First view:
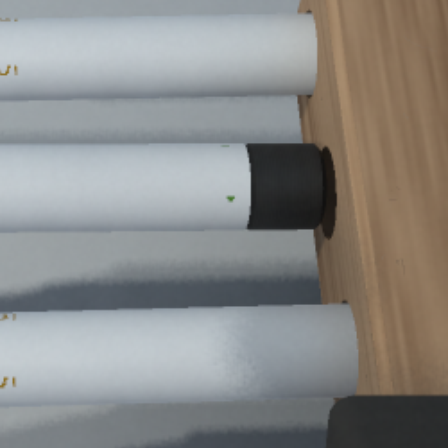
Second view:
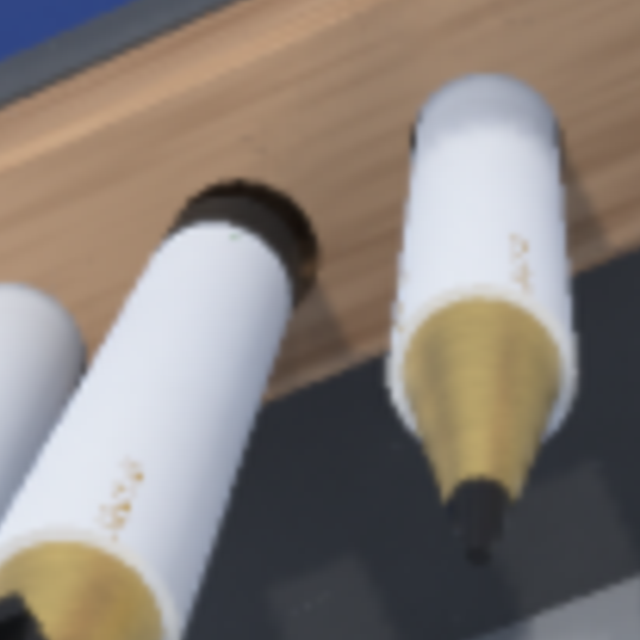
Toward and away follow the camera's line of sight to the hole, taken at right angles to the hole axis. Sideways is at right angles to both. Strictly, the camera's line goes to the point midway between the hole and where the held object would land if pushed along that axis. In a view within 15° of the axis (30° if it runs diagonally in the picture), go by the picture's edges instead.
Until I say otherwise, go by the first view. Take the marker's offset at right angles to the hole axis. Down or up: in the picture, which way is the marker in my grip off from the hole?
up

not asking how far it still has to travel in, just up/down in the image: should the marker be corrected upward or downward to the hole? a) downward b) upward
a

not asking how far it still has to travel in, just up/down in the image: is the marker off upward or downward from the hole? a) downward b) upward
b

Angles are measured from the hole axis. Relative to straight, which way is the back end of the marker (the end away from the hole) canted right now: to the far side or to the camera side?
Camera side
